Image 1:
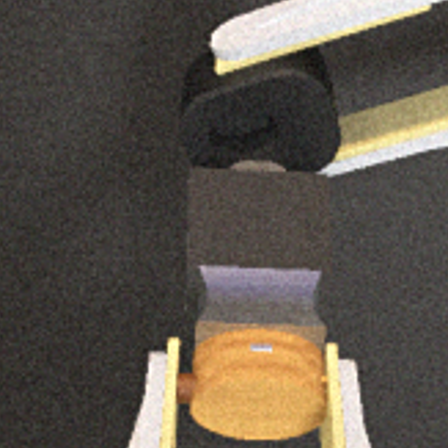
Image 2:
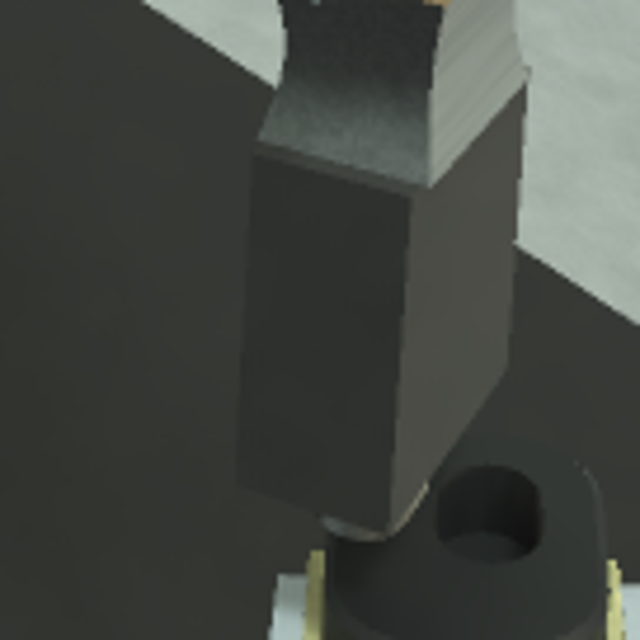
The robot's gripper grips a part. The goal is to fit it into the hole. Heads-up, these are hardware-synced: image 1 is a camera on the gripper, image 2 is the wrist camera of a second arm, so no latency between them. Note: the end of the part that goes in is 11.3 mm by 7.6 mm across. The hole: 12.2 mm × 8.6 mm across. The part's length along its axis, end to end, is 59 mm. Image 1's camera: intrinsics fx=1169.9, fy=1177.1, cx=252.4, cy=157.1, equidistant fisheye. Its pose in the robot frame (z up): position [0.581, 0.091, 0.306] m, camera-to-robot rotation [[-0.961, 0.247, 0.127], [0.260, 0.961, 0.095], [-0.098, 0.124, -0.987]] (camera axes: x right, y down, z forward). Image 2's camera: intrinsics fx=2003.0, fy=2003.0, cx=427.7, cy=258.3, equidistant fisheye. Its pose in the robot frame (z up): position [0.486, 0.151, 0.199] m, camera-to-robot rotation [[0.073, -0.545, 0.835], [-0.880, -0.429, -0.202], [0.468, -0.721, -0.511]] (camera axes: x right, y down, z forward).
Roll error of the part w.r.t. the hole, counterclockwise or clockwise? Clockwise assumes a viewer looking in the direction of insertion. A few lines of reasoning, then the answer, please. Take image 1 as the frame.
Across its tip, its midline runs from (227, 177) to (286, 180)
Matched to the hole, that would run from (228, 187) to (285, 170)
So it's rolled about 23° clockwise
Answer: clockwise
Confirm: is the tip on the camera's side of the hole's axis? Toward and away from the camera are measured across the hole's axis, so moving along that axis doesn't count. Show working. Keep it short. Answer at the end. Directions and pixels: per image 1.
Image 1: tip at (256, 178), hole at (243, 133)
Image 2: tip at (371, 498), hole at (489, 512)
Let g be the gap along the axis, d the offset away from image 1's camera, and s the offset to the right in image 1
s ≈ 2.0 mm
In image 1 it looks 8.1 mm out along the axis: 0.51 g + 0.86 d - 0.01 s = 8.1
In image 2 it looks 0.4 mm out along the axis: 0.76 g + 0.16 d - 0.63 s = 0.4
Solving: g = 0.2 mm, d = 9.3 mm
Answer: no
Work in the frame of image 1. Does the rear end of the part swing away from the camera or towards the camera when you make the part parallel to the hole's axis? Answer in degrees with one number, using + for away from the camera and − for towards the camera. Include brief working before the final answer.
If it were straight, the part would be seen about 33° from end-on
It's seen about 32° from end-on
Its rear end leans 33 - 32 = 1° towards the camera, so its tip points away from the camera
Answer: +1
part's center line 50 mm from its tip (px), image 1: (258, 366)
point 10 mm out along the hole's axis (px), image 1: (244, 164)
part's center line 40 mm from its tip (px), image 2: (401, 49)
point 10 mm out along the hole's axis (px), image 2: (496, 413)
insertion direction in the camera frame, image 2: [-0.04, 0.84, 0.55]
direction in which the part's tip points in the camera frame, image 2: [-0.07, 0.84, 0.54]
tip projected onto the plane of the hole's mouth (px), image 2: (371, 501)
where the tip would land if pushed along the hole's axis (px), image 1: (256, 177)
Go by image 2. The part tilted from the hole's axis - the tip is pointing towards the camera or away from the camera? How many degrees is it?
towards, 1°
